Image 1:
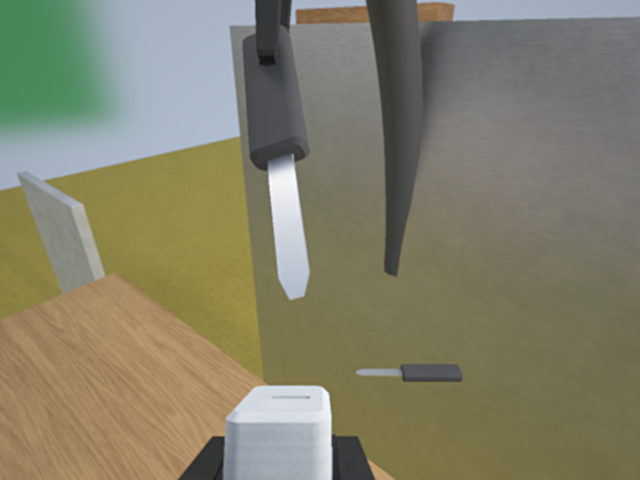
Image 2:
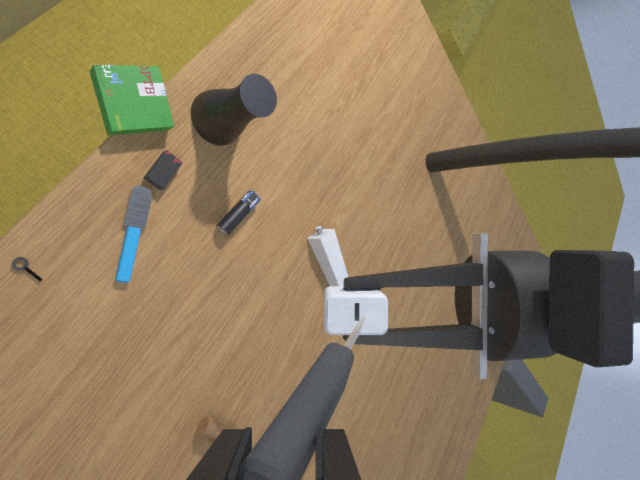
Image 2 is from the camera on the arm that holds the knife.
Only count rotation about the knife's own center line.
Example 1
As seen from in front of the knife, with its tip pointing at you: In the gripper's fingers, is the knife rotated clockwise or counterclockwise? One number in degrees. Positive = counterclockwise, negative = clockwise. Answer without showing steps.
15
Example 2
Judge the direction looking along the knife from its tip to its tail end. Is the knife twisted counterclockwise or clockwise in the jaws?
Counterclockwise
